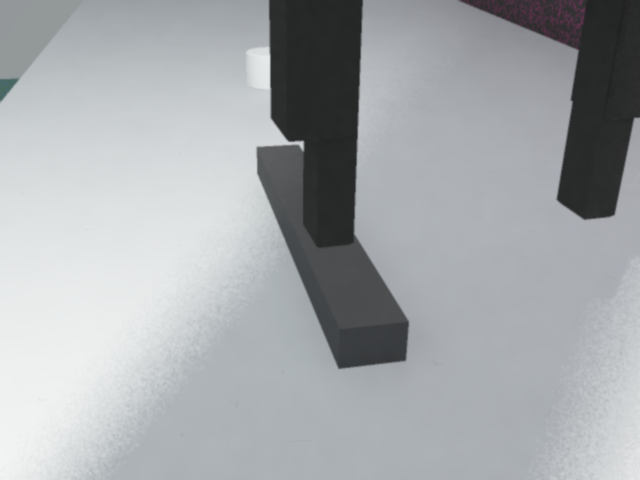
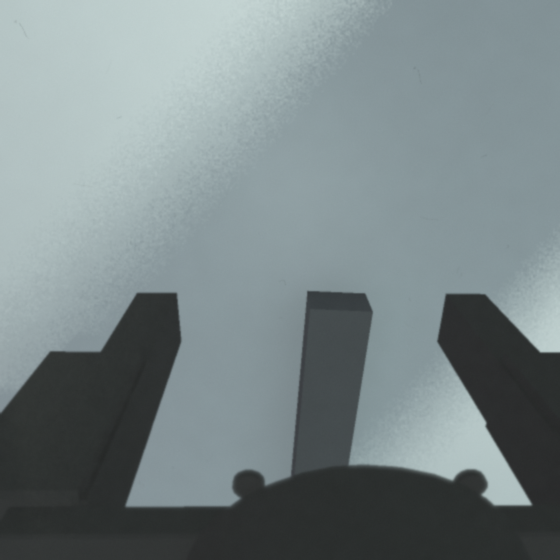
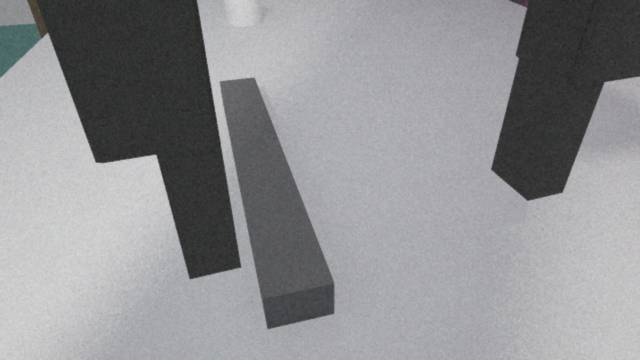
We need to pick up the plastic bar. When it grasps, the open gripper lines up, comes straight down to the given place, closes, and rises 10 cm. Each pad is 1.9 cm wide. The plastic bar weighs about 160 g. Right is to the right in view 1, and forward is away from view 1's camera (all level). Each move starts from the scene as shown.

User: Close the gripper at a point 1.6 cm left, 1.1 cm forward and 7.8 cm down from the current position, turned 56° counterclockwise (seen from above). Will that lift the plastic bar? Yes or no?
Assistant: No

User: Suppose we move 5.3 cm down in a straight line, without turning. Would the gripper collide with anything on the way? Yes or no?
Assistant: No

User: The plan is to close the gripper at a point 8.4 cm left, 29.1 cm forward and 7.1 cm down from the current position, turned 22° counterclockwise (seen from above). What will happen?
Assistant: A finger catches its edge, and pushes it aside.
